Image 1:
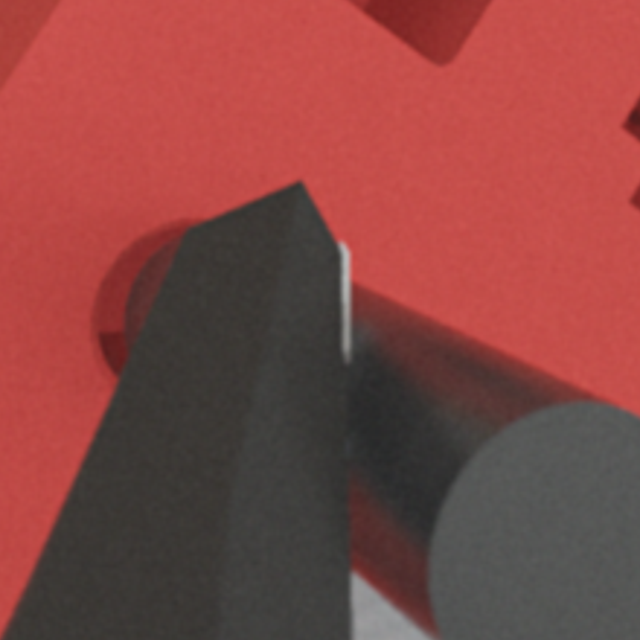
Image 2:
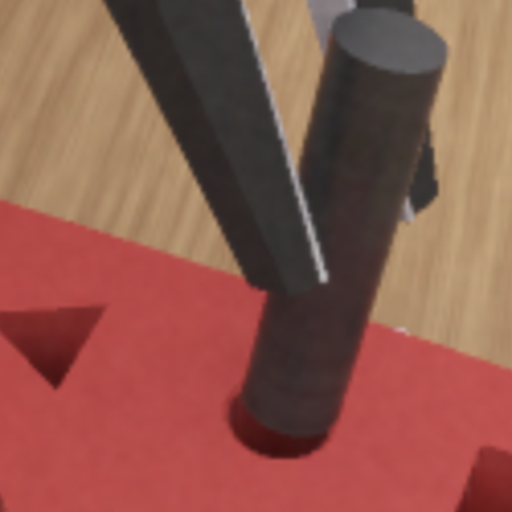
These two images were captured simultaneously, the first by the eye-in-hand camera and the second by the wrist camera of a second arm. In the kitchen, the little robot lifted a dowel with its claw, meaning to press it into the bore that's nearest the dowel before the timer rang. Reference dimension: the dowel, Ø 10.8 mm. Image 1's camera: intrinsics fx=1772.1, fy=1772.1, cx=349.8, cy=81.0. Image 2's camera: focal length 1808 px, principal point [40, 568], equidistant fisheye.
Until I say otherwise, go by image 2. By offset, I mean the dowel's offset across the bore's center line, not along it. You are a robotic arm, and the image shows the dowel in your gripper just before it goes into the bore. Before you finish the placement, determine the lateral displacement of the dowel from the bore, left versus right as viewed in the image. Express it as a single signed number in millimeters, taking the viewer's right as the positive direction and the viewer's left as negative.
+0.9 mm
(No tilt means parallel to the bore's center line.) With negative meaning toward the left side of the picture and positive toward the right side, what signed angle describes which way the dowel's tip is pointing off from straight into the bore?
-4.4°
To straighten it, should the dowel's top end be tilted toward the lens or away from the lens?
Toward the lens, 7.4 degrees.
